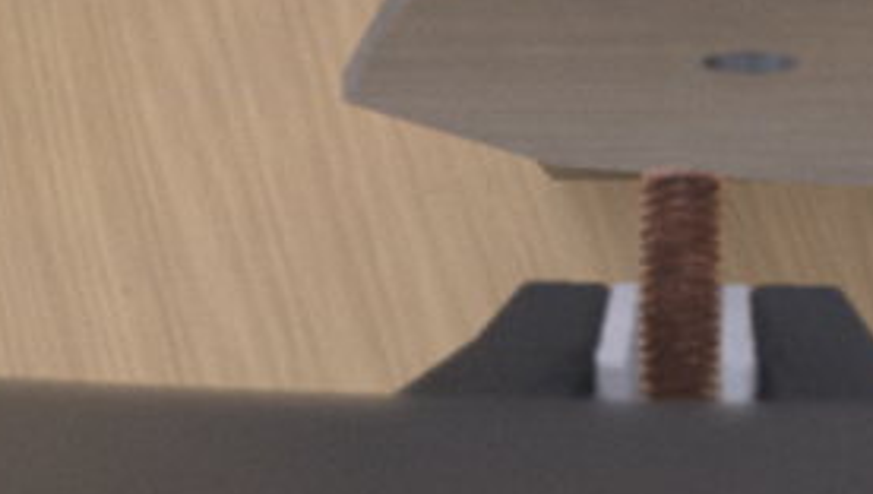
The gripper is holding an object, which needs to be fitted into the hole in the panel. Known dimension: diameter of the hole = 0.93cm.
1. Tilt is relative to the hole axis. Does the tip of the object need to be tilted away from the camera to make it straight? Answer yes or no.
no
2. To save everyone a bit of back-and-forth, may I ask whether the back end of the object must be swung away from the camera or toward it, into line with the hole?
Away
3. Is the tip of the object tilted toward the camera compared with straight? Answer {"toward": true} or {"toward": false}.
{"toward": false}
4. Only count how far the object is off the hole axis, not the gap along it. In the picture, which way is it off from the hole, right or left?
left
